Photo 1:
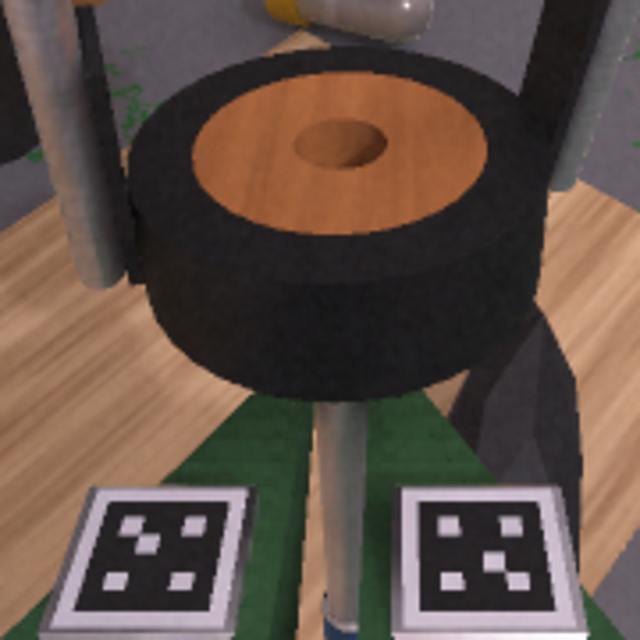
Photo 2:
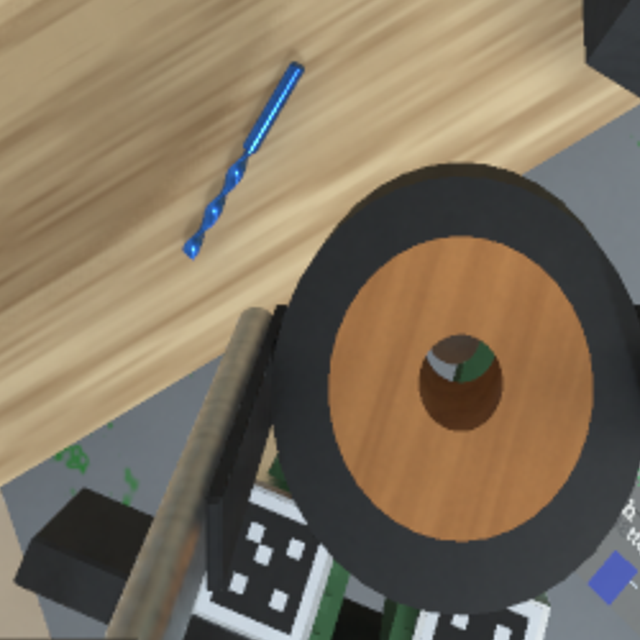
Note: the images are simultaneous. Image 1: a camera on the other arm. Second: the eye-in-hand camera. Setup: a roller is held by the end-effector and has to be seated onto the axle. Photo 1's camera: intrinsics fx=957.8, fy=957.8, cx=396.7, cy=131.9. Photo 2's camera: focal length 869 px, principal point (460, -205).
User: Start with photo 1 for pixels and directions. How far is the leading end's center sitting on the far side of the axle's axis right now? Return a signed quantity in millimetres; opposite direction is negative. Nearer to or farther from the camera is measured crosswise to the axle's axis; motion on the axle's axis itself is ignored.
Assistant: 0.6

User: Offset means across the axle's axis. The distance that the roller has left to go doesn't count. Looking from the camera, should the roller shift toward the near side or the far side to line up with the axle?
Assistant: Near side

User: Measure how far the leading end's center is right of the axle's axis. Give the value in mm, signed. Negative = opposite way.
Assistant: 0.9
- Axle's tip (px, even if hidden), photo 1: (338, 288)
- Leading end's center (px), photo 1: (344, 257)
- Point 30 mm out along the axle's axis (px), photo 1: (329, 78)
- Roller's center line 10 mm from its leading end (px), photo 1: (342, 191)
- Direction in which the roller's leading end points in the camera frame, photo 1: [0.00, 0.84, 0.54]
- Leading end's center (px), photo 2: (460, 339)
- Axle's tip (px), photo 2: (453, 333)
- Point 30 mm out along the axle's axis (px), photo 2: (451, 414)
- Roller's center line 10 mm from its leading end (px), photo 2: (460, 363)
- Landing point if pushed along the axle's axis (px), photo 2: (460, 330)
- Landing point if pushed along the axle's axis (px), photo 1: (346, 284)

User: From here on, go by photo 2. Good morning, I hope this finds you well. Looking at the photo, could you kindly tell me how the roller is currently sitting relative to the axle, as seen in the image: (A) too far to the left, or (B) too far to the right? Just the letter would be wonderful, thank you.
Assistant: B

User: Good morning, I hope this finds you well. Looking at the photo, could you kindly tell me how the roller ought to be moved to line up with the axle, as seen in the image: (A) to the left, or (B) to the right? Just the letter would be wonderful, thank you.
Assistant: A

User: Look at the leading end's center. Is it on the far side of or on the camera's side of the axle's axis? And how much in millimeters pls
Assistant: 0.4 mm to the camera's side
